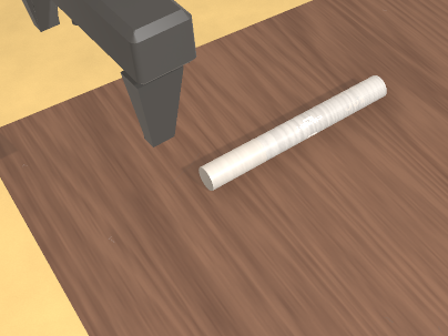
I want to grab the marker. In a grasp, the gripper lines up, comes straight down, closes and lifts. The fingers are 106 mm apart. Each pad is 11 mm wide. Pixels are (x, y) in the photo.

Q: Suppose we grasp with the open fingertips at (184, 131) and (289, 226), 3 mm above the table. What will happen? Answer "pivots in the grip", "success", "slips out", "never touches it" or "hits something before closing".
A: success
